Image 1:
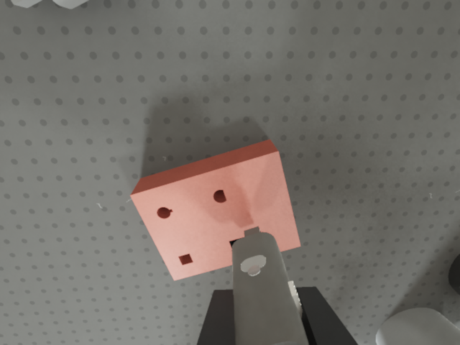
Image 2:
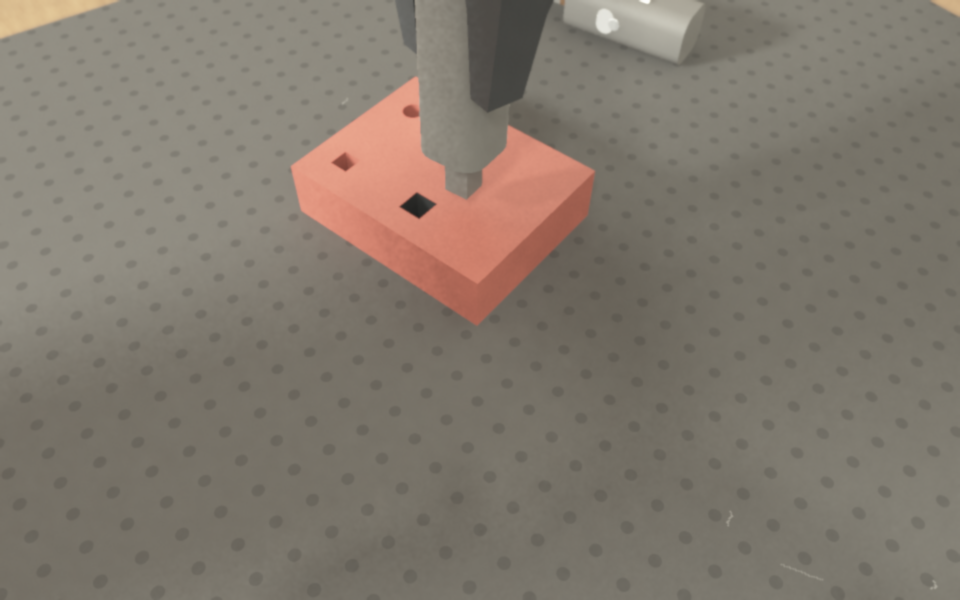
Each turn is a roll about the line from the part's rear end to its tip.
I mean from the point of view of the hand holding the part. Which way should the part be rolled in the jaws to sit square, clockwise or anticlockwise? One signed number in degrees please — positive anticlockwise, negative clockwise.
-19

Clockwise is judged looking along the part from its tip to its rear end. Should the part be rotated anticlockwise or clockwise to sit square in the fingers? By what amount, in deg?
anticlockwise, 19°

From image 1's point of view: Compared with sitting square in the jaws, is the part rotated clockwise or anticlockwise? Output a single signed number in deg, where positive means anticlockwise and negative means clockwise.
+19

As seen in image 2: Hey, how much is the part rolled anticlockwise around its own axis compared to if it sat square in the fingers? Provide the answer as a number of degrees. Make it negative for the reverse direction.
+19
